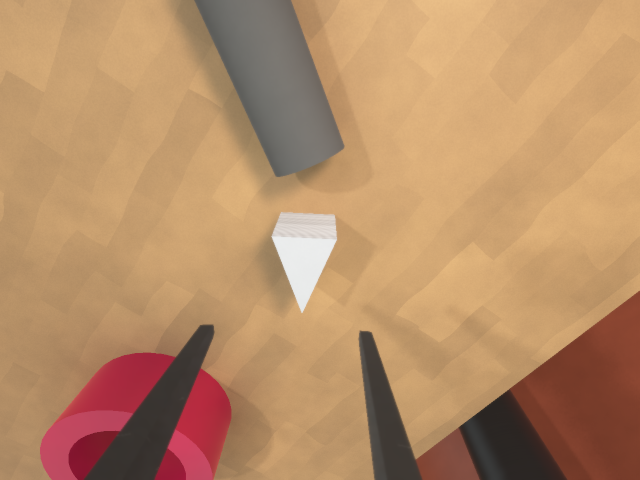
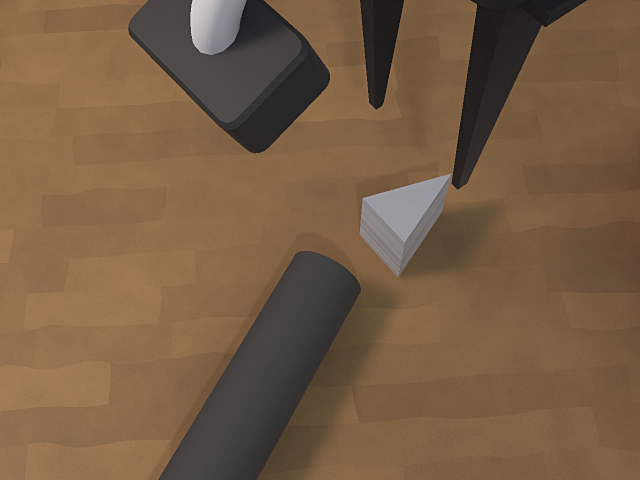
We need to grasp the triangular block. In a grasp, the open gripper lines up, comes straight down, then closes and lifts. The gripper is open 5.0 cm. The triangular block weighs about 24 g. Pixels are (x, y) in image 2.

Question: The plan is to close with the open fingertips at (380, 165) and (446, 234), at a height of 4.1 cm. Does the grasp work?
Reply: No
